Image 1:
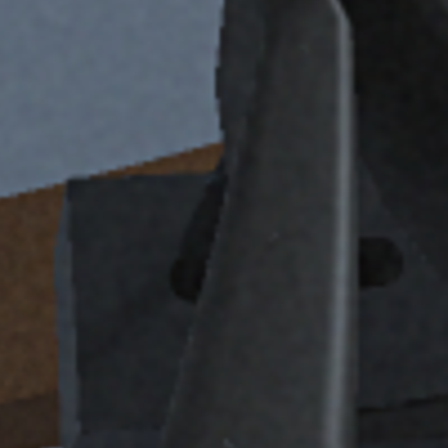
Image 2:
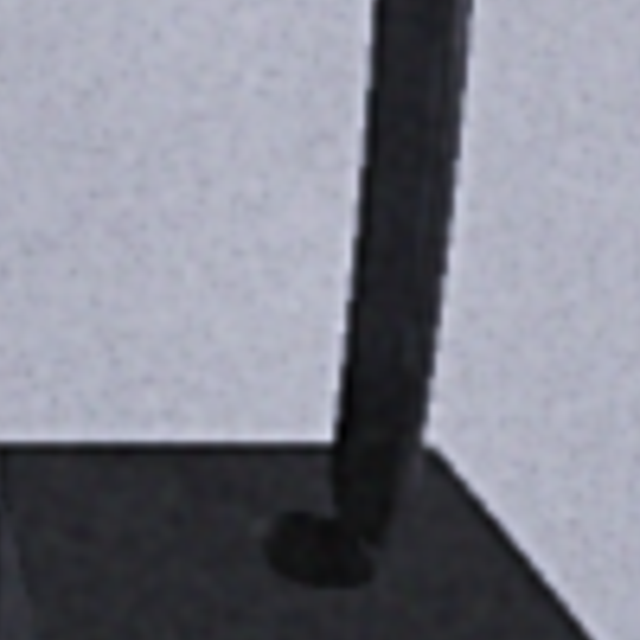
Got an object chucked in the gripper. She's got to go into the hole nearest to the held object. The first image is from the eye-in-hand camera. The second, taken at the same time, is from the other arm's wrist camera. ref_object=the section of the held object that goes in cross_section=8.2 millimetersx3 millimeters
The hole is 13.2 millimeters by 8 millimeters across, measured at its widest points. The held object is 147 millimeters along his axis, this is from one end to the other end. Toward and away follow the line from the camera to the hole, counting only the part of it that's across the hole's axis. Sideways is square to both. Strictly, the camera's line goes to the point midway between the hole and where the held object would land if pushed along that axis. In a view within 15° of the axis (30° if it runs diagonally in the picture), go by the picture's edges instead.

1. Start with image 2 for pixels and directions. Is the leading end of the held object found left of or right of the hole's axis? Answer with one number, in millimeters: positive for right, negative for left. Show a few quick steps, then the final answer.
Leading end at [364, 535], hole at [313, 548]
Gap along the axis ≈ 0.1 mm
Pushed straight in, it lands at [364, 537]
Its miss has a component of 48.9 px right
Scale that way ≈ 13.36 px/mm
Offset = 48.9 / 13.36 = 3.7 mm
Final answer: 3.7

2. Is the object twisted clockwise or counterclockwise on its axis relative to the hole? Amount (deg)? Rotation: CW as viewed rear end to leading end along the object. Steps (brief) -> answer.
Across its leading end, its midline runs from [342, 523] to [386, 548]
Matched to the hole, that would run from [355, 522] to [373, 549]
So it's rolled about 28° counterclockwise
Final answer: counterclockwise, 28°

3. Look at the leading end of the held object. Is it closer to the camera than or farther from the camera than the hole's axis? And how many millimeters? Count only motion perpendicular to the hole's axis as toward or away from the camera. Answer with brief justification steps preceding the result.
Image 2: leading end at [364, 535], hole at [313, 548]
Image 1: leading end at [198, 248], hole at [213, 276]
Let g be the gap along the axis, d the offset away from image 2's camera, and s the offset to the right in image 2
s ≈ 3.7 mm
In image 2 it looks 1.5 mm out along the axis: 0.91 g + 0.42 d - 0.01 s = 1.5
In image 1 it looks -4.2 mm across the axis (right is positive): -0.95 d - 0.3 s = -4.2
Solving: g = 0.2 mm, d = 3.3 mm
Final answer: farther, 3.3 mm

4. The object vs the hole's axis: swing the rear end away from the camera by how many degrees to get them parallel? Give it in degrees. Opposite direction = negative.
0
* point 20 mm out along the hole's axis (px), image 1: [240, 233]
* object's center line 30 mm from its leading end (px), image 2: [410, 138]
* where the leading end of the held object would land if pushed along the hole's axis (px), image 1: [197, 248]
